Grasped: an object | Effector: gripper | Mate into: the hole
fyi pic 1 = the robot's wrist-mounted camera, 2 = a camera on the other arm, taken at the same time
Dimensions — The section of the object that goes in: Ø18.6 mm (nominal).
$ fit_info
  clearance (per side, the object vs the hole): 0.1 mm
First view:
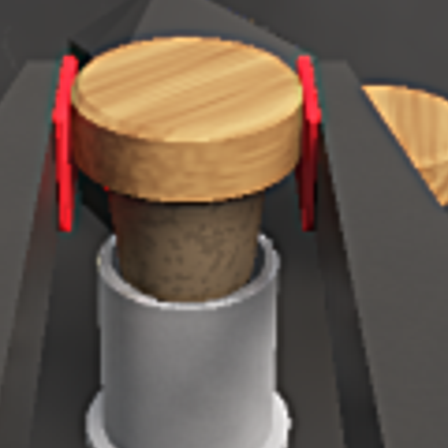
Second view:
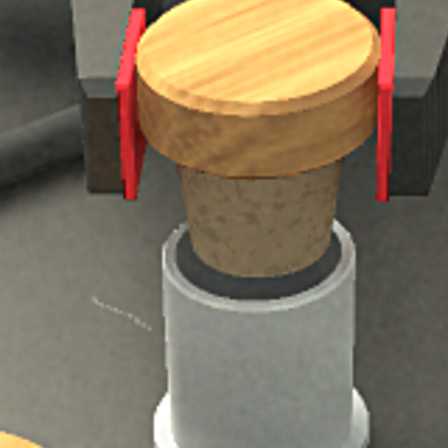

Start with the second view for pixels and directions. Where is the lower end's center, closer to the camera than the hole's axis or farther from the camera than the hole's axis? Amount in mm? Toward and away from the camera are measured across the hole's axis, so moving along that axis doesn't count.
farther, 2.6 mm
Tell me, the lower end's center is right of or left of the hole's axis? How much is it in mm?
right, 0.3 mm
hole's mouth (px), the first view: (187, 256)
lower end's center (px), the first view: (186, 266)
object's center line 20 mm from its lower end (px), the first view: (186, 115)
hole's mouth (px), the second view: (257, 251)
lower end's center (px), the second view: (260, 237)
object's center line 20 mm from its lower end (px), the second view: (258, 79)
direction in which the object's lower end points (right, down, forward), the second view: [0.07, 0.70, 0.71]
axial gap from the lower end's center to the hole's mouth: 0.1 mm
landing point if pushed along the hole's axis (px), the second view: (260, 238)
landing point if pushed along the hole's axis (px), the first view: (186, 267)
